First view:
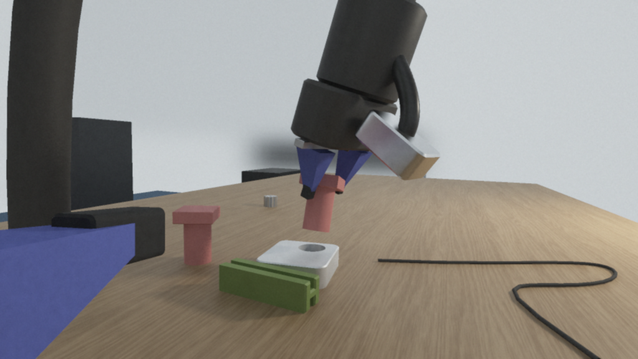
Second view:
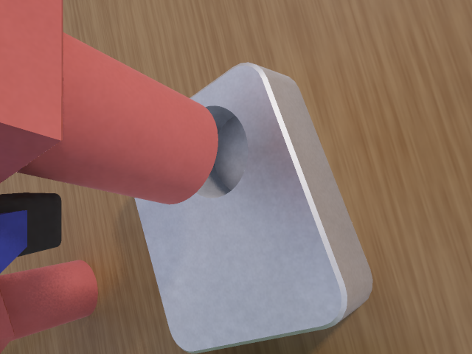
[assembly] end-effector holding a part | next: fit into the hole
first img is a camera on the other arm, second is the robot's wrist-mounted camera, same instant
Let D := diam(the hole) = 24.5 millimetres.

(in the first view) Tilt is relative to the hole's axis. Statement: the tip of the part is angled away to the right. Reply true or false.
false

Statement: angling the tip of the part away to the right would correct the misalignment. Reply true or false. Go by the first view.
true

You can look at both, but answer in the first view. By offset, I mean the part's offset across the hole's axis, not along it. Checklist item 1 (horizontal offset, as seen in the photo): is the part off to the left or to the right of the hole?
Right

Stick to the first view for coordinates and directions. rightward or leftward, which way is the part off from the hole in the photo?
rightward

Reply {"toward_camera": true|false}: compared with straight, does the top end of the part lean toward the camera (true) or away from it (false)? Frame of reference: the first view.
{"toward_camera": false}

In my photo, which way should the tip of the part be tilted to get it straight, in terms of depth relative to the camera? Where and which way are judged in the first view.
Away from the camera

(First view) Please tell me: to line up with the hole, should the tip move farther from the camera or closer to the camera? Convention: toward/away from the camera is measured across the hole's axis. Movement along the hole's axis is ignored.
farther

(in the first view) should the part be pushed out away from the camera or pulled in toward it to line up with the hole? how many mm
pushed out away from the camera, 3.0 mm
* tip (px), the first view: [315, 230]
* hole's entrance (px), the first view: [311, 247]
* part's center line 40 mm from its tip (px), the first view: [322, 185]
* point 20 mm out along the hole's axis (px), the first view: [312, 225]
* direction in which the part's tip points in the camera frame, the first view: [-0.15, 0.98, -0.09]
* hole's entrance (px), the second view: [210, 151]
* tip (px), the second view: [176, 151]
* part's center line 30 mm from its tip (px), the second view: [51, 106]
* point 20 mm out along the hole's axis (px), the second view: [152, 148]
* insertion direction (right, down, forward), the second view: [0.60, 0.00, 0.80]
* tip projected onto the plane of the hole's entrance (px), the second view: [222, 154]
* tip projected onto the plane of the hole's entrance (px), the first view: [315, 248]
